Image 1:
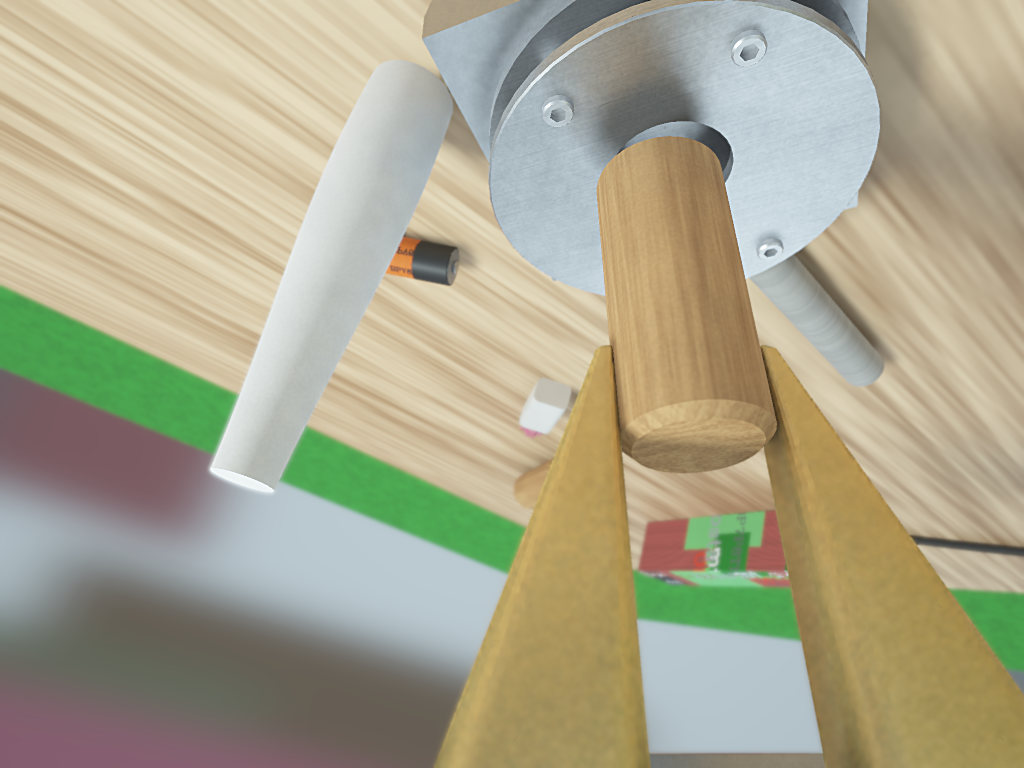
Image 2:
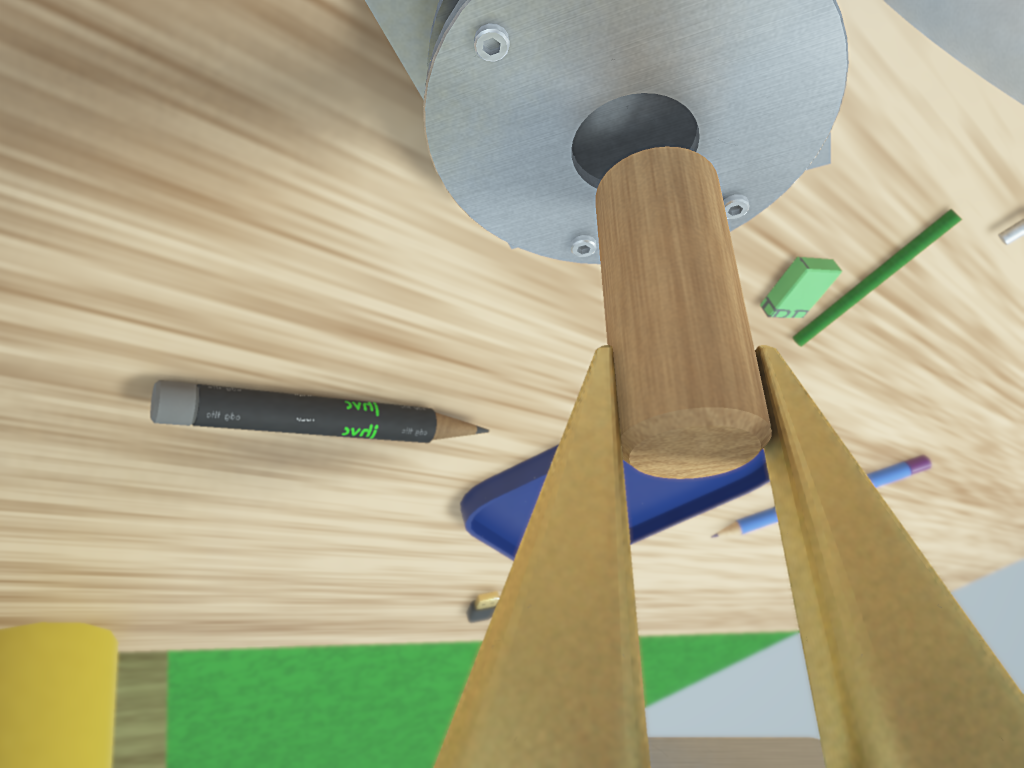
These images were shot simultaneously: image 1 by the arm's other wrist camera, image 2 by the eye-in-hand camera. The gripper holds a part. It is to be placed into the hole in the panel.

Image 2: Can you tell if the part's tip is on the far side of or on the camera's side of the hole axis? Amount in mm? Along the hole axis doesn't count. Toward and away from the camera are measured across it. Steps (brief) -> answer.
Image 2: leading end at (655, 188), hole at (634, 147)
Image 1: leading end at (657, 179), hole at (670, 171)
Let g be the gap along the axis, d the offset away from image 2's camera, and s the offset to the right in image 2
s ≈ 3.0 mm
In image 2 it looks 8.7 mm out along the axis: 0.67 g + 0.74 d - 0.01 s = 8.7
In image 1 it looks 0.8 mm out along the axis: 0.7 g - 0.72 d - 0.03 s = 0.8
Solving: g = 6.9 mm, d = 5.5 mm
Answer: 5.5 mm to the far side
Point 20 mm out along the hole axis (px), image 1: (681, 242)
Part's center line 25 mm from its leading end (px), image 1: (671, 274)
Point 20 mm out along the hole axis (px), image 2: (643, 219)
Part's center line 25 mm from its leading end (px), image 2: (669, 282)
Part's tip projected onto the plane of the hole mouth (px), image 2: (651, 164)
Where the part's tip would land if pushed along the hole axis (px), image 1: (653, 155)
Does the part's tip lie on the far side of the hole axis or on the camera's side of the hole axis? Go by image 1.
Camera's side
